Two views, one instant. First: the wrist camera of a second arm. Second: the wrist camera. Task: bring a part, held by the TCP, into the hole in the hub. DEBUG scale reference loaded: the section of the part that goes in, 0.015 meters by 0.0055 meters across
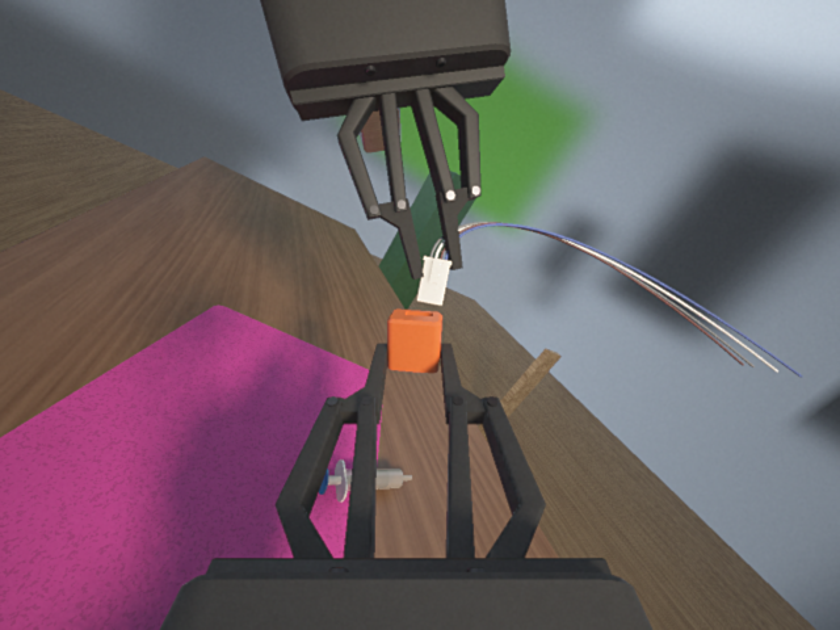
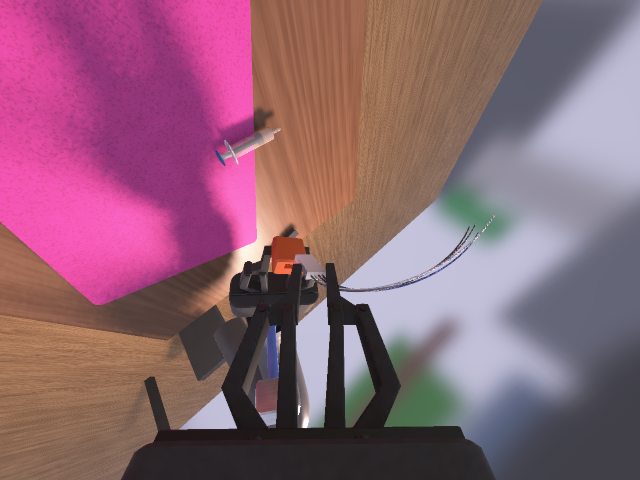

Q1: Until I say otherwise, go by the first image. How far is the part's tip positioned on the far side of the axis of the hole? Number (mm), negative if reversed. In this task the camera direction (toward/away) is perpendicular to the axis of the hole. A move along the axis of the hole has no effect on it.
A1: +14
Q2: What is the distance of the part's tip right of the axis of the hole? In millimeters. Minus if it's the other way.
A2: +6
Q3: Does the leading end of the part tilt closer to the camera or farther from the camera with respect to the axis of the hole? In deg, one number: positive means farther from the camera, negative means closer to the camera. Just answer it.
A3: -18
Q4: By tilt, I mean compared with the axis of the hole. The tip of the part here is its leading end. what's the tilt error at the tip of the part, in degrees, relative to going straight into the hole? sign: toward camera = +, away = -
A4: +18°
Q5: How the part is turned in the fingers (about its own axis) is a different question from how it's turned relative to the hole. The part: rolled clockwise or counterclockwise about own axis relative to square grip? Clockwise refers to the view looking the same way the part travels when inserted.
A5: clockwise
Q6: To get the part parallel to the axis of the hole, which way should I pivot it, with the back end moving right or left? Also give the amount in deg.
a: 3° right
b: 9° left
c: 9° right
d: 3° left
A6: b
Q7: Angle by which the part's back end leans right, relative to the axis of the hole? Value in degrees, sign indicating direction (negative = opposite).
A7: +9
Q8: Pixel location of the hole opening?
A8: [419, 313]
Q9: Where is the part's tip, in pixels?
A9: [429, 303]
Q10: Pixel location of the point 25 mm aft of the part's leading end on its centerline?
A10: [437, 262]
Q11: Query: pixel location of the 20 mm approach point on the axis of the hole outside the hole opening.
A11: [420, 278]
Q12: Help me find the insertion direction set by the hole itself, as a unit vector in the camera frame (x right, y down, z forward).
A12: [-0.03, 0.94, 0.33]
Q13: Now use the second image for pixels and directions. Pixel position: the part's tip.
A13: [303, 257]
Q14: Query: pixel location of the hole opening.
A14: [293, 266]
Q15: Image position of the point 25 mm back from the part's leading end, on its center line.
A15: [315, 274]
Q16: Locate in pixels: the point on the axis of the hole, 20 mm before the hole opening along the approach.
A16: [296, 286]
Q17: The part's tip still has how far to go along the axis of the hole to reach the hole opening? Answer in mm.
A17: 2 mm
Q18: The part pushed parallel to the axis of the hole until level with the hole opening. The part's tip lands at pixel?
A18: [303, 255]
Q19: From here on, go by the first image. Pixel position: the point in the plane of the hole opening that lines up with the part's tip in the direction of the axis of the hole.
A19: [429, 305]
